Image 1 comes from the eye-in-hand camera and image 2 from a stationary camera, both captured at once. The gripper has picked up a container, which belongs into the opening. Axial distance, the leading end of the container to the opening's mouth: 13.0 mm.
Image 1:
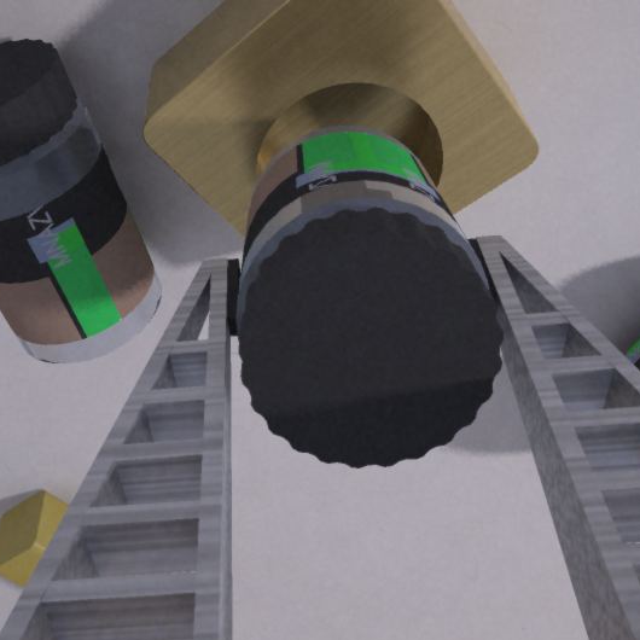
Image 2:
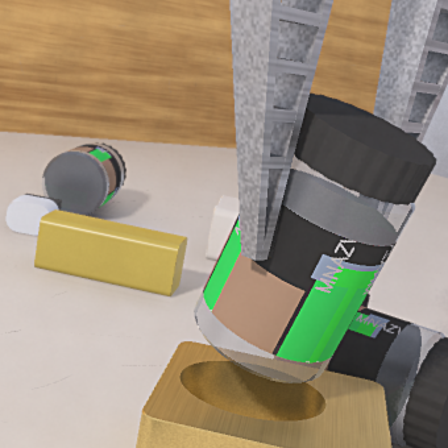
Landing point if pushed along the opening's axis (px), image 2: [248, 382]

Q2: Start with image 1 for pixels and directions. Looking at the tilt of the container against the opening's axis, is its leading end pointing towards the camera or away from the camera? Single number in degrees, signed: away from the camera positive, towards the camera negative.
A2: +17

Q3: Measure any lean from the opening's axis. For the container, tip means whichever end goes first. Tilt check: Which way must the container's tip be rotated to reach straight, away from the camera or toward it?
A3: The tip must be rotated 17° toward the camera.
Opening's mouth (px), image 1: [349, 171]

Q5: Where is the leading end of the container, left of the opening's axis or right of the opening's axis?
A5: Left
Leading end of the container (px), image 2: [256, 341]
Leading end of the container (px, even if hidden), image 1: [341, 218]
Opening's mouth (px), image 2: [252, 388]
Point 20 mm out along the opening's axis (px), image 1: [358, 218]

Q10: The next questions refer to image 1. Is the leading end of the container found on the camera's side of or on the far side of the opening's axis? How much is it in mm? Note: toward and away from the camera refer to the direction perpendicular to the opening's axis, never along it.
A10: 4 mm to the far side

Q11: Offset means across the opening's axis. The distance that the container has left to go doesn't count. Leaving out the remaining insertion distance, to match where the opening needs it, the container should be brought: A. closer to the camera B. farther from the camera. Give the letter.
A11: A
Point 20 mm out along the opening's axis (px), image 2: [265, 325]
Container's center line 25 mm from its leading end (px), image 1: [349, 254]
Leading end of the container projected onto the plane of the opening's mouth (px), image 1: [336, 187]
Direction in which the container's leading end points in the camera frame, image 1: [0.03, -0.45, 0.89]
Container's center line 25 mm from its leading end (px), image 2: [292, 273]
